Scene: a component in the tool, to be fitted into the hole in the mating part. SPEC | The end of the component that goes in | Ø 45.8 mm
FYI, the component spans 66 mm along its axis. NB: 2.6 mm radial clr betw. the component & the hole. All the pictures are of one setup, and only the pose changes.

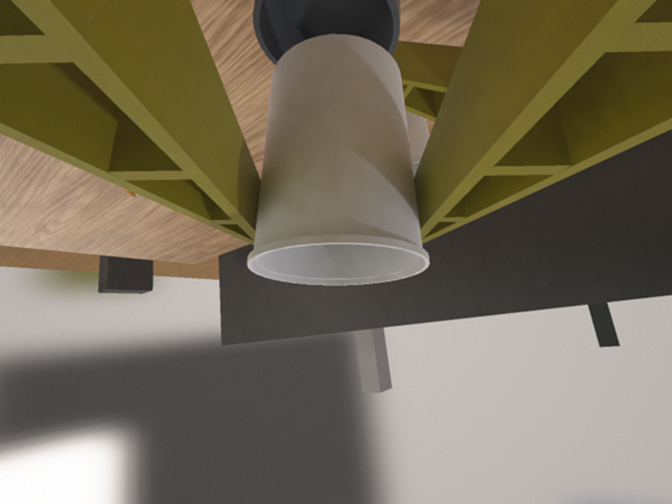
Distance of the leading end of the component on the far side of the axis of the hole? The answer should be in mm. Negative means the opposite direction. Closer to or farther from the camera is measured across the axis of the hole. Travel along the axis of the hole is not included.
-2.2
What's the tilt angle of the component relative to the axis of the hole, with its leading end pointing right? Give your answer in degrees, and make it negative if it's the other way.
-4
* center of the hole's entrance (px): (326, 34)
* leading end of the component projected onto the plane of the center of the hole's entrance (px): (340, 31)
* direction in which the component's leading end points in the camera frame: [0.00, -0.96, 0.28]

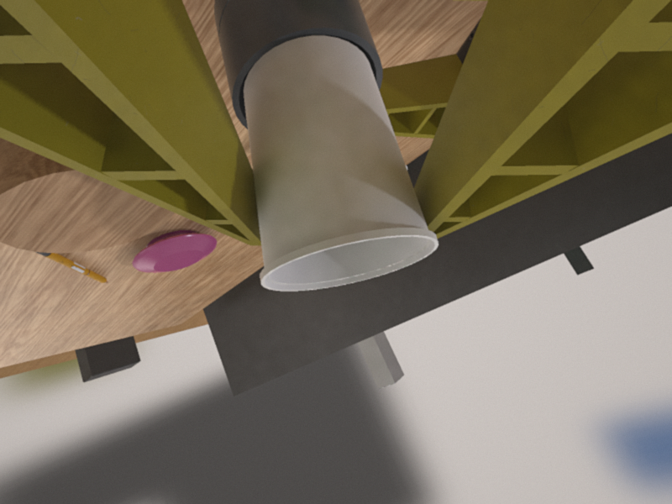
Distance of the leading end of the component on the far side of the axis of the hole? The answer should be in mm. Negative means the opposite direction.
-3.6
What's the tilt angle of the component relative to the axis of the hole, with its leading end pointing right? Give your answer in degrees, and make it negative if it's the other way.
2
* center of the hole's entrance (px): (309, 97)
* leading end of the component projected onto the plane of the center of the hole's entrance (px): (308, 89)
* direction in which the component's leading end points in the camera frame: [-0.21, -0.94, 0.27]

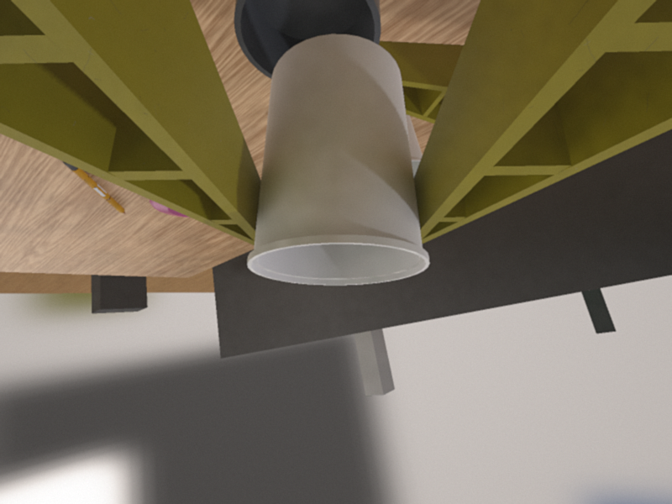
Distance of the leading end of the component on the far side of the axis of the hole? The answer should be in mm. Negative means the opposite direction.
-2.8
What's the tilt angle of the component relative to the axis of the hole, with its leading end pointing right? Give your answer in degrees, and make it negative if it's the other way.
0
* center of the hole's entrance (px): (308, 37)
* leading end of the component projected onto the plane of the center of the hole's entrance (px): (335, 31)
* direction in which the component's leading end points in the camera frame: [0.00, -0.96, 0.28]

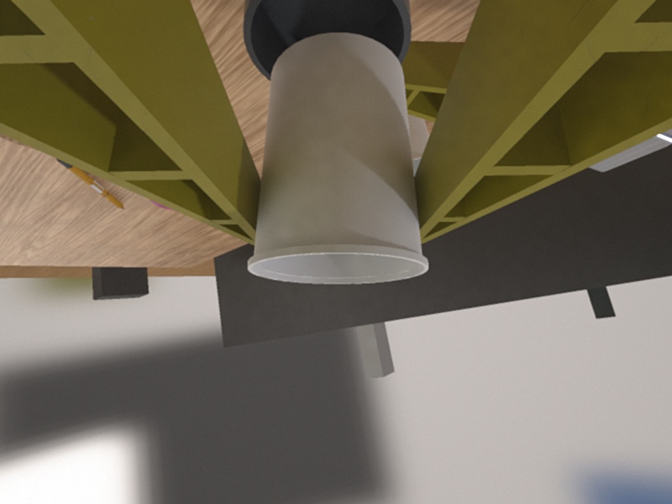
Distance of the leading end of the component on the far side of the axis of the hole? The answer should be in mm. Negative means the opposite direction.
6.8
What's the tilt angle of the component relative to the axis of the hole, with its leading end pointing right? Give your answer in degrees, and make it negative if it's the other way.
0
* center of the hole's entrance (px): (327, 46)
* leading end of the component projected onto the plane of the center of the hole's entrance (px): (336, 61)
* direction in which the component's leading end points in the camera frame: [0.00, -0.97, 0.23]

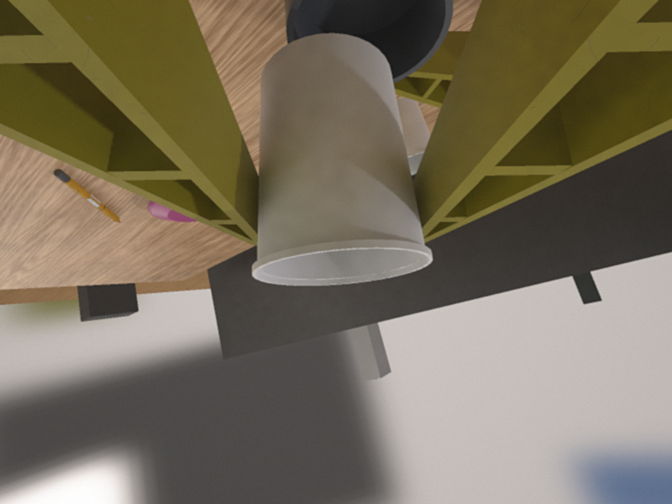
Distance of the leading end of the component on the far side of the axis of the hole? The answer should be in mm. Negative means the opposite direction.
6.2
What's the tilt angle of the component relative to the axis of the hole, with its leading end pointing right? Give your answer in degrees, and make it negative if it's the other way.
0
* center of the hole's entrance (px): (368, 34)
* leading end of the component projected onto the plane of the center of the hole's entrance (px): (323, 56)
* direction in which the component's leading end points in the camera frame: [-0.08, -0.97, 0.25]

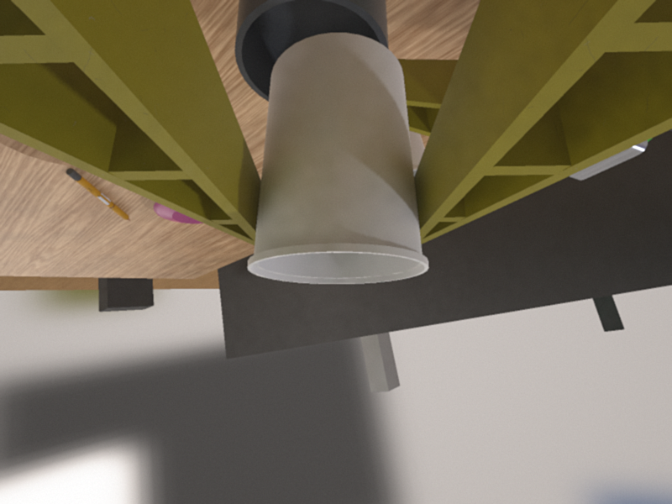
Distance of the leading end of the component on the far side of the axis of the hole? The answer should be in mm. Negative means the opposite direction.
-2.9
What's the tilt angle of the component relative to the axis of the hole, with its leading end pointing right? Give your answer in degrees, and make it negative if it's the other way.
0
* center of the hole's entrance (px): (312, 65)
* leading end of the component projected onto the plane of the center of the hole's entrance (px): (336, 59)
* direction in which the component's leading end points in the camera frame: [0.00, -0.97, 0.24]

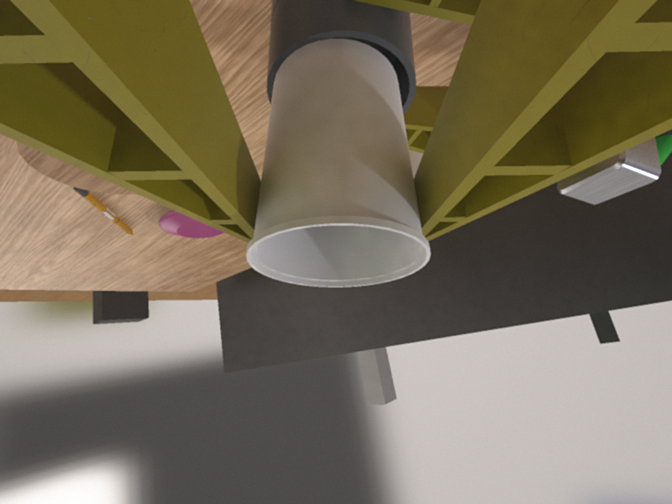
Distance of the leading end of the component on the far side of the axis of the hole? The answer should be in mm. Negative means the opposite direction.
-2.4
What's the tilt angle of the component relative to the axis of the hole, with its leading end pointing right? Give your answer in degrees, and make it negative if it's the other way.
0
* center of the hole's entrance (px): (341, 96)
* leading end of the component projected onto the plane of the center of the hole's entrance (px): (335, 91)
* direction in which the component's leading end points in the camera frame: [-0.01, -0.93, 0.37]

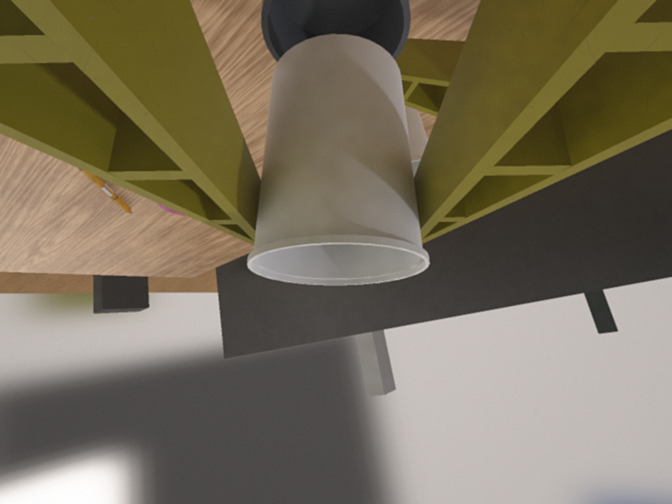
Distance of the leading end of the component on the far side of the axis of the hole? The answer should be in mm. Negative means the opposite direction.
0.0
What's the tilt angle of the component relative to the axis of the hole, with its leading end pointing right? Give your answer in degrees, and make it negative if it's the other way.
0
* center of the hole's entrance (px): (335, 33)
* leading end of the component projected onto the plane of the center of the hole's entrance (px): (335, 33)
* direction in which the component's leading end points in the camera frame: [0.00, -0.96, 0.28]
